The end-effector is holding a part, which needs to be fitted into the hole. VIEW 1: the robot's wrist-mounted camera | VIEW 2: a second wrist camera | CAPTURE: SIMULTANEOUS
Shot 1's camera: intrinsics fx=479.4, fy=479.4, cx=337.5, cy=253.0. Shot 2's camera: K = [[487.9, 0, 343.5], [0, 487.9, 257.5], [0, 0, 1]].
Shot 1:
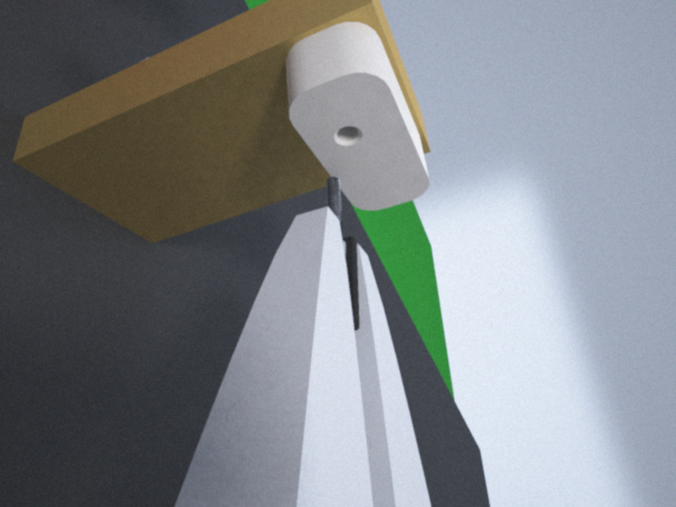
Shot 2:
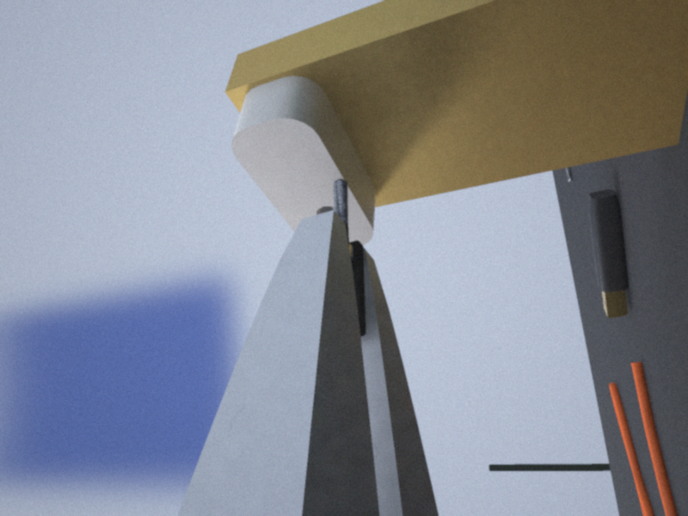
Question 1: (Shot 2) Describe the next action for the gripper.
Swing the part's rear end 5° left and 3° to the near side, pivoting on its leading end. Shift the part 1.9 mm left and 12.0 mm to the far side. Then guide it straight in.

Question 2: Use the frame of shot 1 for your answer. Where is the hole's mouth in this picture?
(348, 136)

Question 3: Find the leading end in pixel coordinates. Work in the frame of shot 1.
(333, 180)

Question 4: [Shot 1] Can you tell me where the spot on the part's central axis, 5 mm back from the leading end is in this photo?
(333, 199)

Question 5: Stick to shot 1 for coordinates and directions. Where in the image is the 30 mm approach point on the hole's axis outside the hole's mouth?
(367, 280)

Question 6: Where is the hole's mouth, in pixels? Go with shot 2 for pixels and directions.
(328, 213)

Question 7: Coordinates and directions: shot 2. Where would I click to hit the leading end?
(340, 182)

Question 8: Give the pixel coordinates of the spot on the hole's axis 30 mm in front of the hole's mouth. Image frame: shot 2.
(313, 335)

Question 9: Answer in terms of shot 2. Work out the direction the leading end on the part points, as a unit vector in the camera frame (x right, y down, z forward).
[-0.01, -0.86, 0.51]

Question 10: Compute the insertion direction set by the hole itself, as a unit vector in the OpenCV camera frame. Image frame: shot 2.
[0.08, -0.82, 0.56]

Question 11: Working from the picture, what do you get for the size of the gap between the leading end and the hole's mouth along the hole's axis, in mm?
1.2 mm

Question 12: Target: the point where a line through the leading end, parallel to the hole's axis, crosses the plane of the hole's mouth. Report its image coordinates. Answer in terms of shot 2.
(341, 178)

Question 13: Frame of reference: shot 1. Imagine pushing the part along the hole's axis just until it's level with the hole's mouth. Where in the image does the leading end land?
(332, 175)

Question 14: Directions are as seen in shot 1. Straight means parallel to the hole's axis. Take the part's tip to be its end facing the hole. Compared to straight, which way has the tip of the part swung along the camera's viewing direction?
Away from the camera

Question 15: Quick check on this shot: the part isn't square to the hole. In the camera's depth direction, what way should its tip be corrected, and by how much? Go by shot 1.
Toward the camera, 4°
